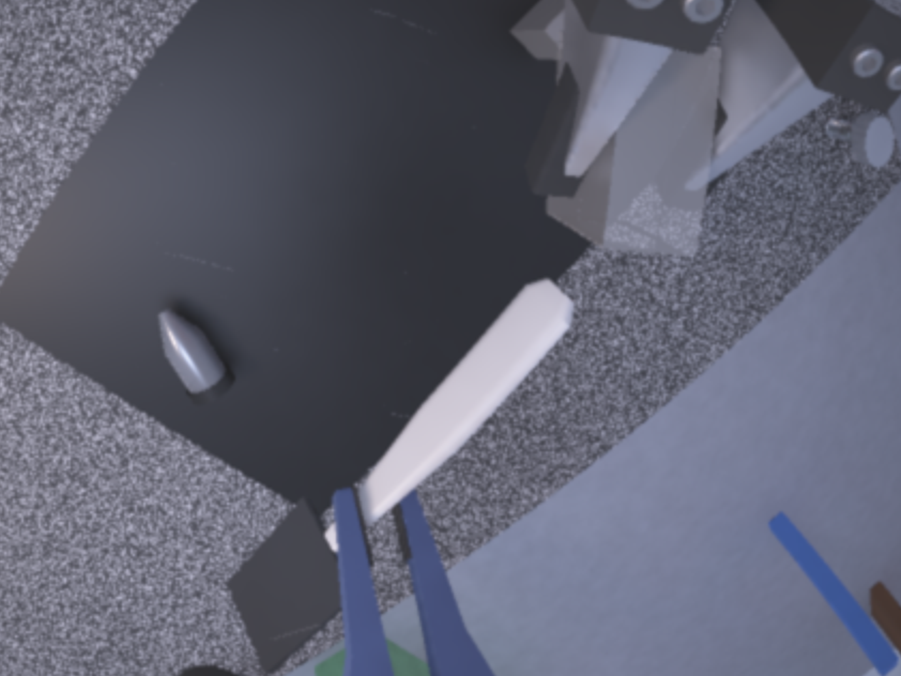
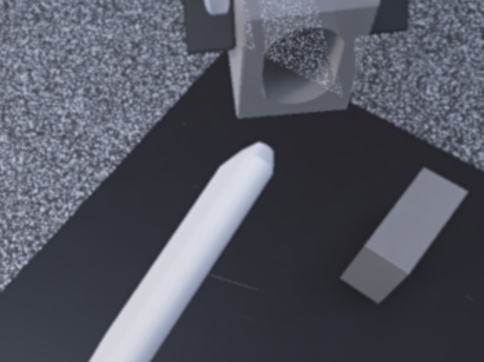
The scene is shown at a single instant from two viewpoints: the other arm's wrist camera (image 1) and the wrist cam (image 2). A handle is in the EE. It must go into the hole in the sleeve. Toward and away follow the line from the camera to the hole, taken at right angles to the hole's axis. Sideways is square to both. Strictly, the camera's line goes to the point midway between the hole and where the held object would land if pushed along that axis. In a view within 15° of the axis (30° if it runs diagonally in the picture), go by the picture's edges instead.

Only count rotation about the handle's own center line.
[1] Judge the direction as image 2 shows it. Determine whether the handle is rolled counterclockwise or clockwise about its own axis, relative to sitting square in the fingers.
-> Clockwise

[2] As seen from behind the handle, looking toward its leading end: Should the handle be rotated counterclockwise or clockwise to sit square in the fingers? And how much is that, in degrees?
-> 13° counterclockwise

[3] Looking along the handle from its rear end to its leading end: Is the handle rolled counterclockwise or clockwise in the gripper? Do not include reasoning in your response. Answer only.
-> Clockwise
